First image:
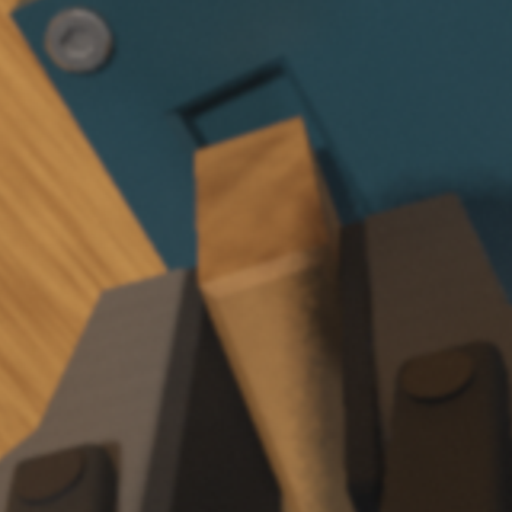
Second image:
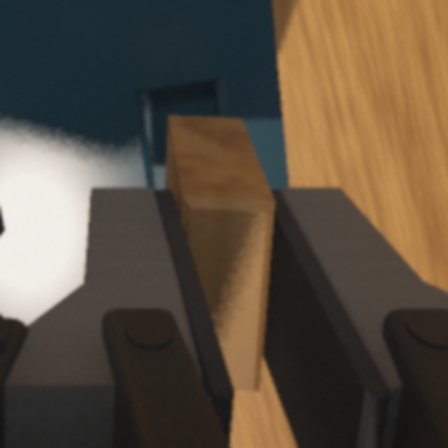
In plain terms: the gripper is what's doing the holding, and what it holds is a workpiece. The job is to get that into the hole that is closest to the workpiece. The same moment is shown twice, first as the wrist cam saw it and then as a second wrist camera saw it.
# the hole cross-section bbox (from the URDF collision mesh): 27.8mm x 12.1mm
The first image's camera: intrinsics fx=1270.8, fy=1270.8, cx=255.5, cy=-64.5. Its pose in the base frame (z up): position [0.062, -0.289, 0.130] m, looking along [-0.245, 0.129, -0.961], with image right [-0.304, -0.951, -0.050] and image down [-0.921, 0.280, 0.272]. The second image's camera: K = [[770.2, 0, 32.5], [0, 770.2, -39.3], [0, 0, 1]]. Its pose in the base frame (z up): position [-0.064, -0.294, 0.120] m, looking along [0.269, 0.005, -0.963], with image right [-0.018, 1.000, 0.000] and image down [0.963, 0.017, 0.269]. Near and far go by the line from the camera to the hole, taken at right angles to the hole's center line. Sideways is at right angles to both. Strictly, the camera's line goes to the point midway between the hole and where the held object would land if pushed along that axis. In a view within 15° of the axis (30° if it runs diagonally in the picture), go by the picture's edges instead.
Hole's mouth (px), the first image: [290, 202]
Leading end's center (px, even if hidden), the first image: [290, 243]
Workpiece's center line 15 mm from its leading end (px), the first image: [304, 331]
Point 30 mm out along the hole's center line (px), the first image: [282, 373]
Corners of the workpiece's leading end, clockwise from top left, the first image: [208, 153], [293, 124], [368, 328], [287, 355]
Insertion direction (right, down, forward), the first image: [0.05, -0.27, 0.96]
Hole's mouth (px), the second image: [189, 167]
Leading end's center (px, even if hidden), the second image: [199, 194]
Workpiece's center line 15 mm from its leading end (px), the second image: [212, 252]
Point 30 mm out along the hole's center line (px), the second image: [236, 294]
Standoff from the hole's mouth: 8.2 mm
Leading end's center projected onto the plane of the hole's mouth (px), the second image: [189, 166]
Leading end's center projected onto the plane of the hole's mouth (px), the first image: [292, 204]

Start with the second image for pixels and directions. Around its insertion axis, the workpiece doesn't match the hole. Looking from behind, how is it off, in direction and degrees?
Clockwise by 10°

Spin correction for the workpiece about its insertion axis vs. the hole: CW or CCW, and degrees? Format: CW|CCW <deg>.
CCW 10

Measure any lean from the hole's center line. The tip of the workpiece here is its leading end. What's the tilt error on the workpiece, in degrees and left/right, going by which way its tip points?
4° right

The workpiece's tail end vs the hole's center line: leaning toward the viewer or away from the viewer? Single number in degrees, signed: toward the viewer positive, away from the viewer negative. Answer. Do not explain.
5

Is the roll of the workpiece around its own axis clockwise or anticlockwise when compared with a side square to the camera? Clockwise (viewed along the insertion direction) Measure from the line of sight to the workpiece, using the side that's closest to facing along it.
Clockwise
